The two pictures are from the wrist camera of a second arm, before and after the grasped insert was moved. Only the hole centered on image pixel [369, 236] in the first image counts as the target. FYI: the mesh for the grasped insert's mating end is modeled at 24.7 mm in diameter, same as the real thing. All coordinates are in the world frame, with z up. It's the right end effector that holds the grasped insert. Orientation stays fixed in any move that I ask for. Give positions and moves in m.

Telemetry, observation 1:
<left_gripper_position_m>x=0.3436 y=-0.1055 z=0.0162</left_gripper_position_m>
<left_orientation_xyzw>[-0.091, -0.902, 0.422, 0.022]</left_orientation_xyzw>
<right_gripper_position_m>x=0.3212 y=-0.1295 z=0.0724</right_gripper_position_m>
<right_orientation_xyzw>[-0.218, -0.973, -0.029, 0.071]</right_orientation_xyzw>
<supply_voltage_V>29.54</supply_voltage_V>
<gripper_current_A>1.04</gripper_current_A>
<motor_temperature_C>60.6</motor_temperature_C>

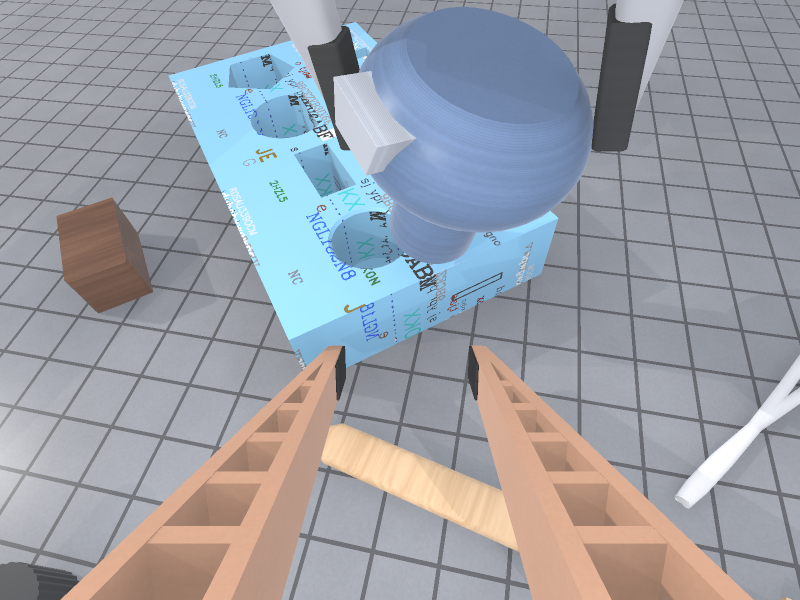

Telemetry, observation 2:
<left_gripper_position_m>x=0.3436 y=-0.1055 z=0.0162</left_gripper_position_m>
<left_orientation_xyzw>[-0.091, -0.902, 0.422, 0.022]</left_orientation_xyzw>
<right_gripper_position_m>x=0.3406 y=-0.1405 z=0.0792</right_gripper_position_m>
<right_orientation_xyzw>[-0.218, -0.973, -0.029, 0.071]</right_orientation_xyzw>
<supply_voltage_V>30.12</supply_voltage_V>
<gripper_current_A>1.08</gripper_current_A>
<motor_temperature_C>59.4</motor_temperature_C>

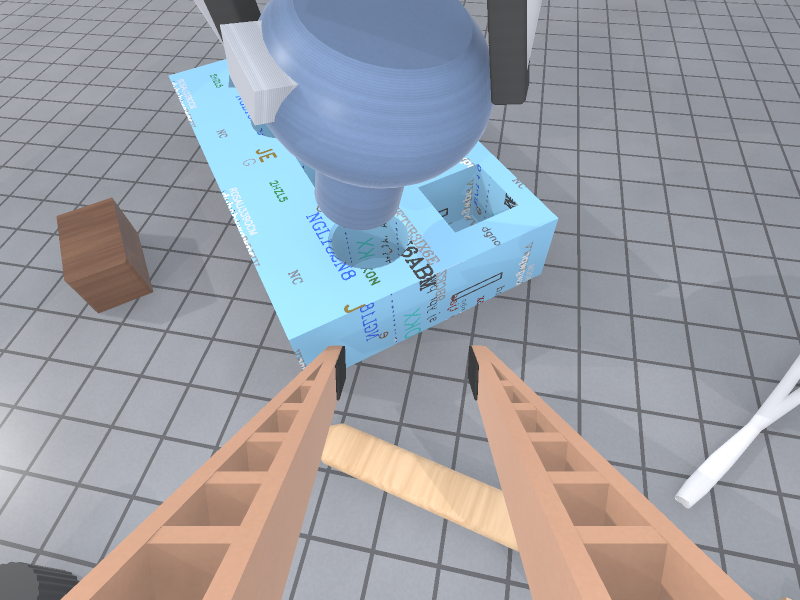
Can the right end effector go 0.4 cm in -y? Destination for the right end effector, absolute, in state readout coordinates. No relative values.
x=0.3406 y=-0.1445 z=0.0792

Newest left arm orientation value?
[-0.091, -0.902, 0.422, 0.022]
